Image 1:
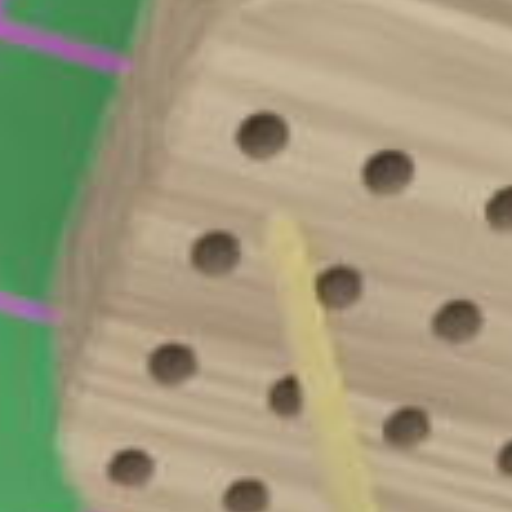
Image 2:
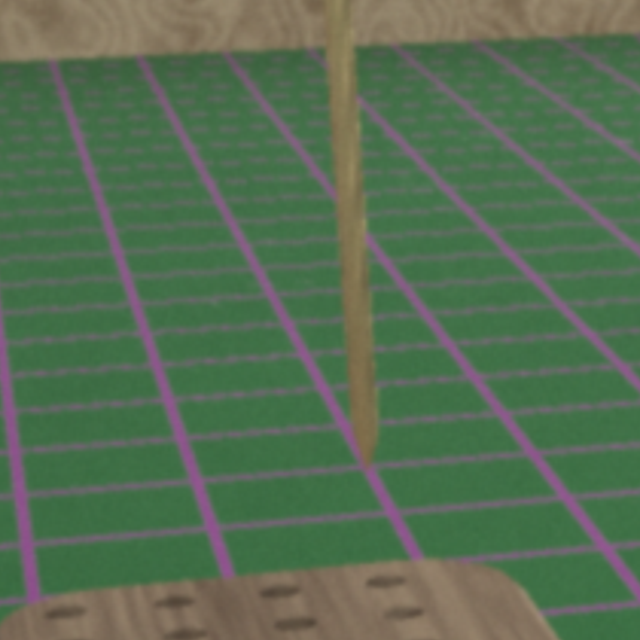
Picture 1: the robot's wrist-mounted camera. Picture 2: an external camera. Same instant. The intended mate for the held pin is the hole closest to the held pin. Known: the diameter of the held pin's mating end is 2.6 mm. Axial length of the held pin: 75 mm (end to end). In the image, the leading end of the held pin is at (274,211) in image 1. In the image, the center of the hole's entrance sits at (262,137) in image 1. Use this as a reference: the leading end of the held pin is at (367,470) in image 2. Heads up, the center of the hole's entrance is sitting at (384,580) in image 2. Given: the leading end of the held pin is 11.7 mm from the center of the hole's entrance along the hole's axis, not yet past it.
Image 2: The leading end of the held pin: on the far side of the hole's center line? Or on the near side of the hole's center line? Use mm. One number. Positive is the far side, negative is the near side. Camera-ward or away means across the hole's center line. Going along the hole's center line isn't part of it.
0
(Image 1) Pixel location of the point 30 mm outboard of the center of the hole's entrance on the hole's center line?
(309,313)
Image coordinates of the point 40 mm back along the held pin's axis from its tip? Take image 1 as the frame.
(348,493)
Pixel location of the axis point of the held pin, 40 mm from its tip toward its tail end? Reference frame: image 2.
(341,63)
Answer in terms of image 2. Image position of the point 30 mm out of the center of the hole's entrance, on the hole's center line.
(365,289)
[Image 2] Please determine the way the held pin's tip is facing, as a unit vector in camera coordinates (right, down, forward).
[0.01, 0.93, 0.38]
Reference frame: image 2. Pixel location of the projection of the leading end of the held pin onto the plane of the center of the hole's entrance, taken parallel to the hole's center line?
(375,581)
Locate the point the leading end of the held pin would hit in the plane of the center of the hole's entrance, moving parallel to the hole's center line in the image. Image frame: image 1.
(258,148)
